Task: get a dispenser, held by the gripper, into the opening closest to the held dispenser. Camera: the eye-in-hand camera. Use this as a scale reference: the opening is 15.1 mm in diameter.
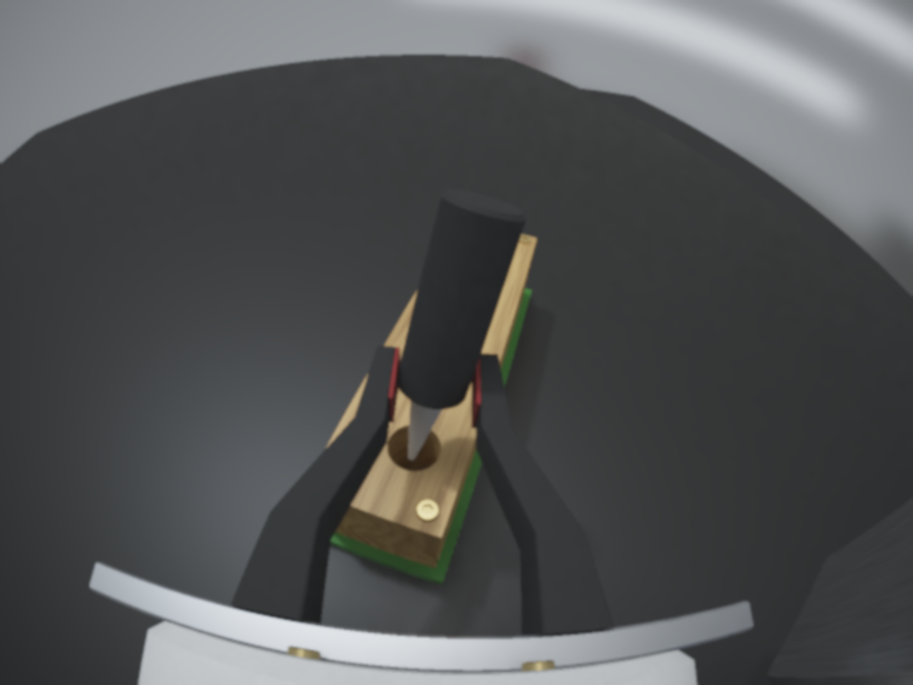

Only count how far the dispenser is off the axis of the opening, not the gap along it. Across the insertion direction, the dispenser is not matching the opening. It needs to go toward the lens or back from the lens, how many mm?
Back from the lens, 4.0 mm.
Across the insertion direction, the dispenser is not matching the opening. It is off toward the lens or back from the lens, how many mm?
Toward the lens, 4.0 mm.
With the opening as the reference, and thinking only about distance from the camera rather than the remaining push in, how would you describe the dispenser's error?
Closer to the camera than the target
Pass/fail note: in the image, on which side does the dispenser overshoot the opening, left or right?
Left
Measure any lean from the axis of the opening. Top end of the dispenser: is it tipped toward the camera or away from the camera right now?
away
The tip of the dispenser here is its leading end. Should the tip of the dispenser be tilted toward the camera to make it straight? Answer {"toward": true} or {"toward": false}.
{"toward": false}
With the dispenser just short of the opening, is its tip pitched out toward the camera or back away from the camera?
Out toward the camera
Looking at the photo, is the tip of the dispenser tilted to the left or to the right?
To the left.
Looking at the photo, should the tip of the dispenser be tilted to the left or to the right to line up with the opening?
To the right.
